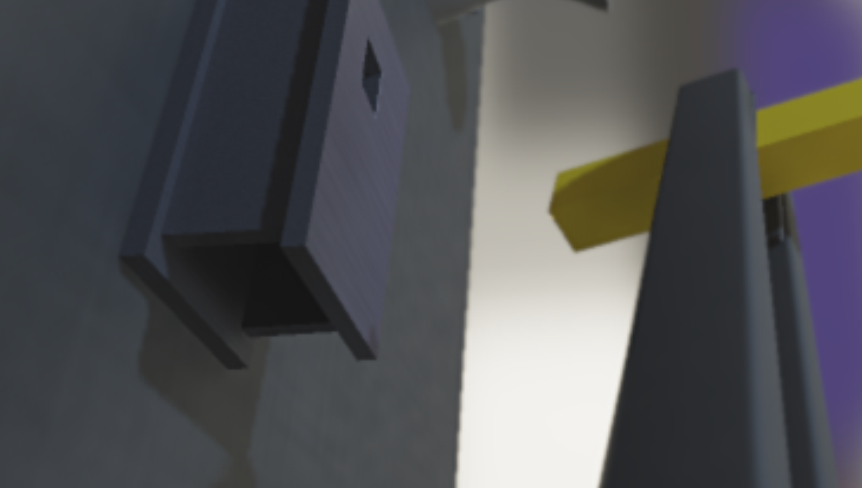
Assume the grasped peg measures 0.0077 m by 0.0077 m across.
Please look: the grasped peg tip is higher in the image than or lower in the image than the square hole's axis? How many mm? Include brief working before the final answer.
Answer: Tip at (564, 213), square hole at (372, 77)
Gap along the axis ≈ 26.5 mm
Pushed straight in, it lands at (353, 225)
Its miss has a component of 146.5 px down in the image
Scale that way ≈ 7.49 px/mm
Offset = 146.5 / 7.49 = 19.6 mm
So: lower, 19.6 mm
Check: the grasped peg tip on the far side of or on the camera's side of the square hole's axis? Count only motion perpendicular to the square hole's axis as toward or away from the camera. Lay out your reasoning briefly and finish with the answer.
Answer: Tip at (564, 213), square hole at (372, 77)
Gap along the axis ≈ 26.5 mm
Pushed straight in, it lands at (353, 225)
Its miss has a component of 25.2 px towards the camera
Scale that way ≈ 2.09 px/mm
Offset = 25.2 / 2.09 = 12.1 mm
So: camera's side
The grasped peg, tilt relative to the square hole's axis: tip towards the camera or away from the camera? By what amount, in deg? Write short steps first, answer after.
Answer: If it were straight, the grasped peg would be seen about 86° from end-on
It's seen about 67° from end-on
Its back end leans 86 - 67 = 19° towards the camera, so its tip points away from the camera
So: away, 19°
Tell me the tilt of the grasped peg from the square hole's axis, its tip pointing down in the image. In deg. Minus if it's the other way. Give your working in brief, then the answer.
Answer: Tip at (564, 213)
30 mm back along its center line: (782, 147)
If it were straight, that would be at (792, 200)
The difference has a component of 56.5 px up in the image
At about 7.78 px/mm, that's 56.5 / 7.78 = 7.3 mm
Its back end leans asin(7.3 / 30) = 14° that way, so its tip points down in the image
So: +14
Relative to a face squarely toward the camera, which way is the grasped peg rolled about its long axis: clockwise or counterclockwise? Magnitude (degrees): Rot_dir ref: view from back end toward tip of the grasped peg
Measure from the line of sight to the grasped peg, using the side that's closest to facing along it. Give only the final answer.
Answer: counterclockwise, 35°
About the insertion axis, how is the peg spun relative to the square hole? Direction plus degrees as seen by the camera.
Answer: CW 20°
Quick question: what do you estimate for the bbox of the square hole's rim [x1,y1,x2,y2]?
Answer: [361, 36, 382, 117]
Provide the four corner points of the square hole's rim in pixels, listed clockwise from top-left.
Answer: (368, 36), (382, 72), (375, 117), (361, 82)
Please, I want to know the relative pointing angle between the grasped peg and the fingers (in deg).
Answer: 90°
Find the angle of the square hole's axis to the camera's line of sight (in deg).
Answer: 76°
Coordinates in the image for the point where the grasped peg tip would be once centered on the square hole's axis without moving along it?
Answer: (564, 69)
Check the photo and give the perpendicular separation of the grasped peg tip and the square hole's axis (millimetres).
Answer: 22.9 mm
